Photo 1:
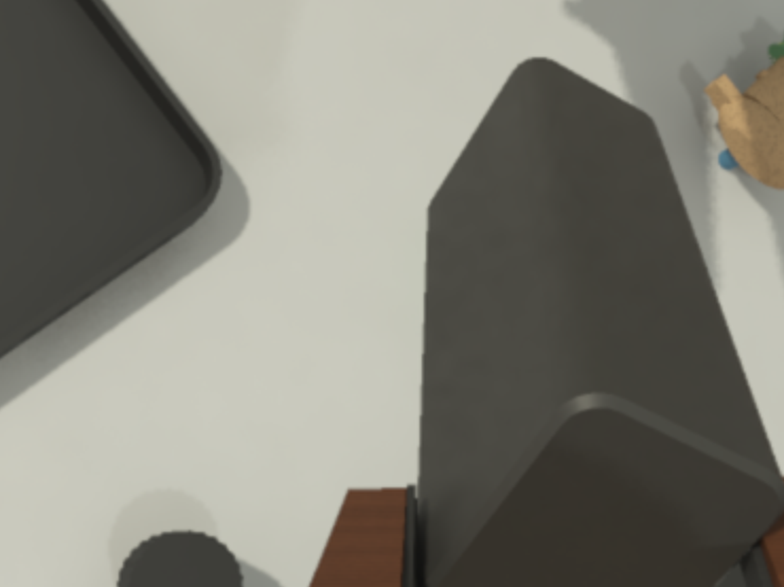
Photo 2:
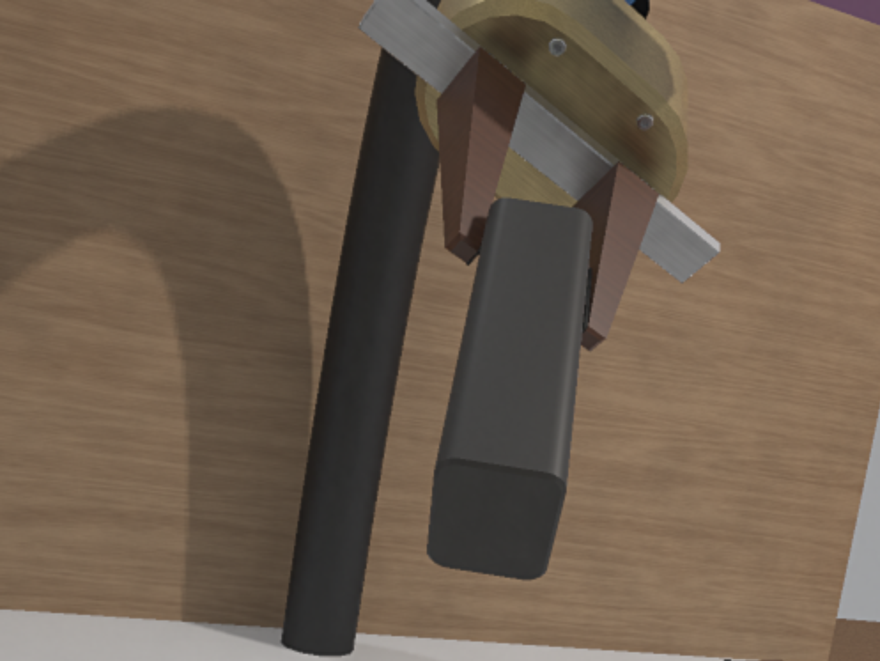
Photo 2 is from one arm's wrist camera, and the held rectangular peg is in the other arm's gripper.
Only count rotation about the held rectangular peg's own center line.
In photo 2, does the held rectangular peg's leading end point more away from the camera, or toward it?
Toward
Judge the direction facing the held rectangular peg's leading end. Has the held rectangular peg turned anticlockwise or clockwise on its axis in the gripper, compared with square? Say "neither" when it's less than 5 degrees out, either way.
Anticlockwise
